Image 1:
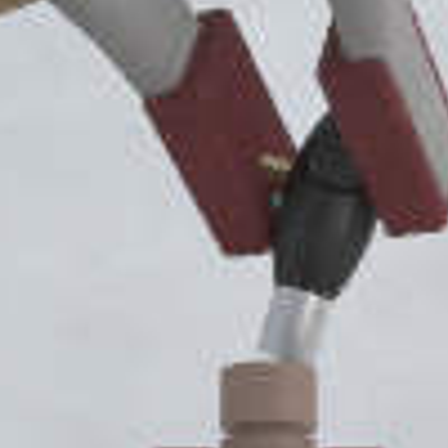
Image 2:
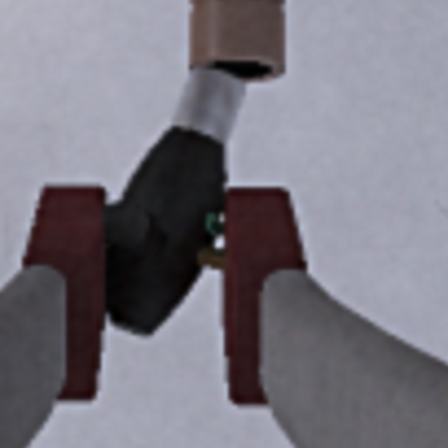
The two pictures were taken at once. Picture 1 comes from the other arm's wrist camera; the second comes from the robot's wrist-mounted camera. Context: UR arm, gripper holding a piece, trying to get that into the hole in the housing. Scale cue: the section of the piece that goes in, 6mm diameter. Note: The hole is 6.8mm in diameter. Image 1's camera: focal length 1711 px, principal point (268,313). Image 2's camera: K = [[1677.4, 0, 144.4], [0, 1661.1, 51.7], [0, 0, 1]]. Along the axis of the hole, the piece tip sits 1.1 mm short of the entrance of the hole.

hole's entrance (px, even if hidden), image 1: (268,371)
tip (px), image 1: (285,358)
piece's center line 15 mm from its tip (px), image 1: (326,215)
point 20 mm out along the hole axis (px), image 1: (268,181)
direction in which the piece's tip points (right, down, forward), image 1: [-0.28, 0.96, -0.08]
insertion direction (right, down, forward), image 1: [0.00, 0.97, -0.25]
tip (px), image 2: (218,79)
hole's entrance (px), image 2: (237,70)
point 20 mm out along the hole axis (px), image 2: (237,266)
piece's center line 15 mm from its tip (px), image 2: (169,216)
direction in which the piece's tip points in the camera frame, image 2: [0.33, -0.89, 0.31]
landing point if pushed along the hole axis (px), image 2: (218,69)
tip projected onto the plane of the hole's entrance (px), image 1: (285,369)
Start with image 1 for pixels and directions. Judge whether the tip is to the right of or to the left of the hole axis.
right
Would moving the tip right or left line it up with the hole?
left
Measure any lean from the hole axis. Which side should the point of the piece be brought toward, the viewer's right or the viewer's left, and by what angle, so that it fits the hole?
The viewer's right, 16°
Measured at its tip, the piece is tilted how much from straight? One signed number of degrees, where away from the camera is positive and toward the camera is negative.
+9°
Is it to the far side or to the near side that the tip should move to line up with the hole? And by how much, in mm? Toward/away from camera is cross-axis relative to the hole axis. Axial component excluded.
1 mm to the far side
